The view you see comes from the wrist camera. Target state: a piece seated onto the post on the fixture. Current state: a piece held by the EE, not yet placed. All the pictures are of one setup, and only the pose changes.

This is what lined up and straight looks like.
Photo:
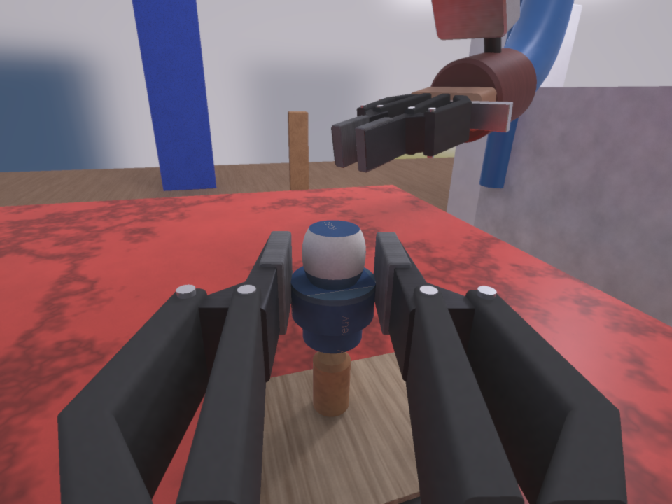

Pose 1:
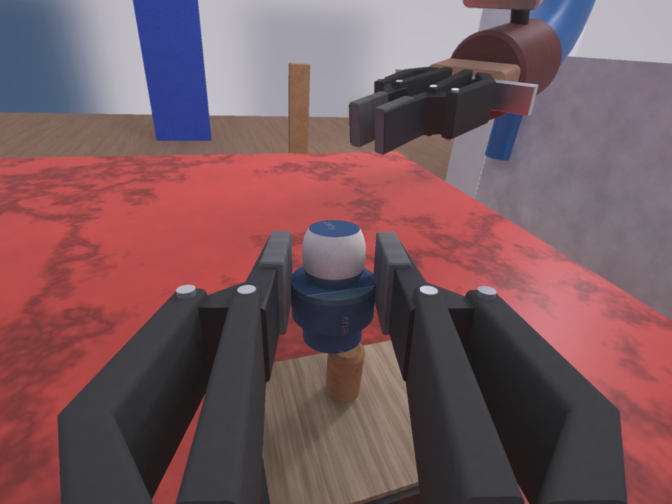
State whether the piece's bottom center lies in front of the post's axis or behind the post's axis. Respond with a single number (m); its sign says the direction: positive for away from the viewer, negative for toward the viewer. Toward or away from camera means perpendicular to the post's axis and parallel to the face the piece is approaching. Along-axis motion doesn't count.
-0.004
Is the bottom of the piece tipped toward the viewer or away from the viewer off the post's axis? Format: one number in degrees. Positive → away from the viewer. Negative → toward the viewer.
-6
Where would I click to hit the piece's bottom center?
(332, 335)
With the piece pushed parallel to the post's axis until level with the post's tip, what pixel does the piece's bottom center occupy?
(330, 352)
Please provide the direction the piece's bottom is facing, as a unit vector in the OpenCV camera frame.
[-0.02, 0.92, 0.39]
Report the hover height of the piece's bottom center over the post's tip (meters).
0.010

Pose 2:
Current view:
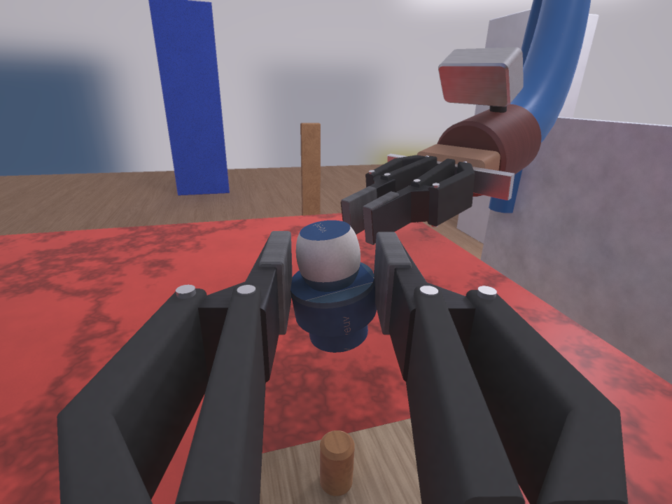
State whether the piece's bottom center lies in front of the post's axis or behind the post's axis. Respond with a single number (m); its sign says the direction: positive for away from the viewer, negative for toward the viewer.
0.005
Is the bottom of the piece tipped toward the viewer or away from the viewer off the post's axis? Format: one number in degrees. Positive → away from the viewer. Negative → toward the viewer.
3
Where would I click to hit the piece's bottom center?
(338, 332)
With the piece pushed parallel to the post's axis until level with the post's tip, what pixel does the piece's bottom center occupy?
(336, 433)
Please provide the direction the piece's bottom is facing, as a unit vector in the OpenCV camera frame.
[0.11, 0.89, 0.44]
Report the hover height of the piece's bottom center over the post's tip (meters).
0.057

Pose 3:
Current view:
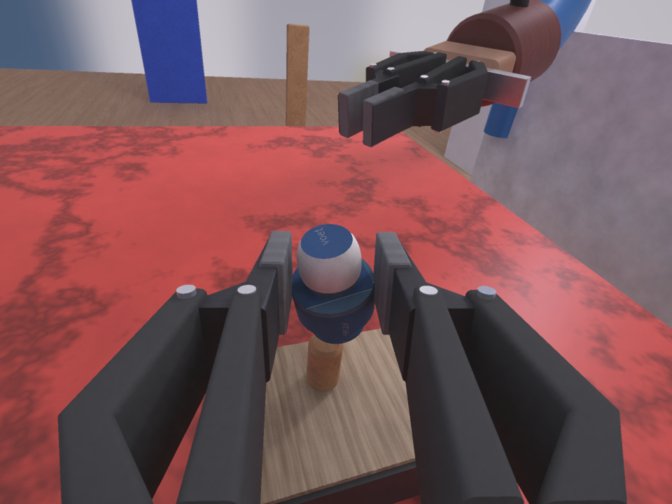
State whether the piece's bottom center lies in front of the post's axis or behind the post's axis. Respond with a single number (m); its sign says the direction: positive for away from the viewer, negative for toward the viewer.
0.000
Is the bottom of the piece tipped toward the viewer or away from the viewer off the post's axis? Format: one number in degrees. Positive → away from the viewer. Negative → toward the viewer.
9
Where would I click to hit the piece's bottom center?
(337, 320)
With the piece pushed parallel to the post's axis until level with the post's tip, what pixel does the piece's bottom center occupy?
(334, 342)
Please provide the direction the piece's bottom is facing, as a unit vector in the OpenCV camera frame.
[0.09, 0.73, 0.68]
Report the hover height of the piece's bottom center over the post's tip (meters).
0.014

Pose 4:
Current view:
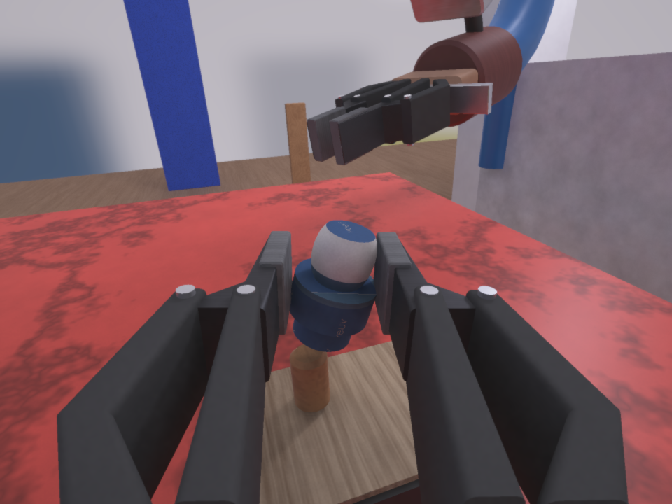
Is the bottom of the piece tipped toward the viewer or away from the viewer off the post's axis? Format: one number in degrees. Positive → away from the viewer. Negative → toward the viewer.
3
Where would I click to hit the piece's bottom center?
(321, 331)
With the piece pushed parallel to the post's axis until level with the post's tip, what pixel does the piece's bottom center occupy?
(322, 352)
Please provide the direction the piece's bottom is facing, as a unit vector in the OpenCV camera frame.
[-0.24, 0.87, 0.42]
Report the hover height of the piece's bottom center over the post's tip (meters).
0.010

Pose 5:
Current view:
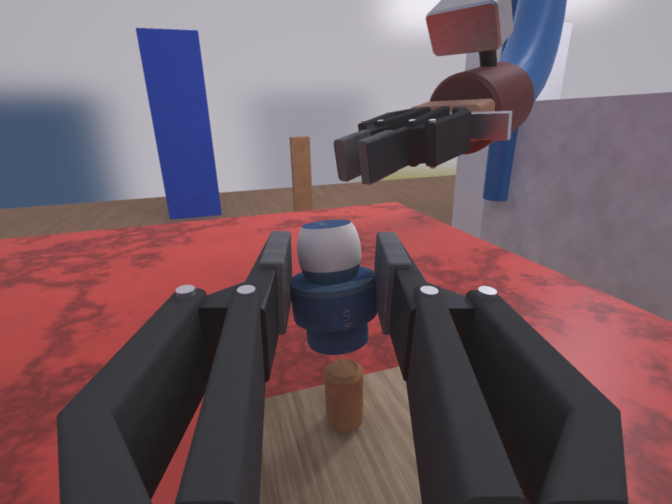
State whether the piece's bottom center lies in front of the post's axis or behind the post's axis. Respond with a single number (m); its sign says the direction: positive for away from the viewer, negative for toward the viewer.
0.000
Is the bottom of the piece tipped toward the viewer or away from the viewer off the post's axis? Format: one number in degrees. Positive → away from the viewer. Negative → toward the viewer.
-6
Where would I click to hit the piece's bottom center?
(338, 339)
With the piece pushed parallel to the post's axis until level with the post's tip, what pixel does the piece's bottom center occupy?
(338, 368)
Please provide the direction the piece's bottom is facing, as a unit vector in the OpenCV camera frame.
[0.10, 0.97, 0.24]
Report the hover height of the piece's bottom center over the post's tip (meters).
0.014
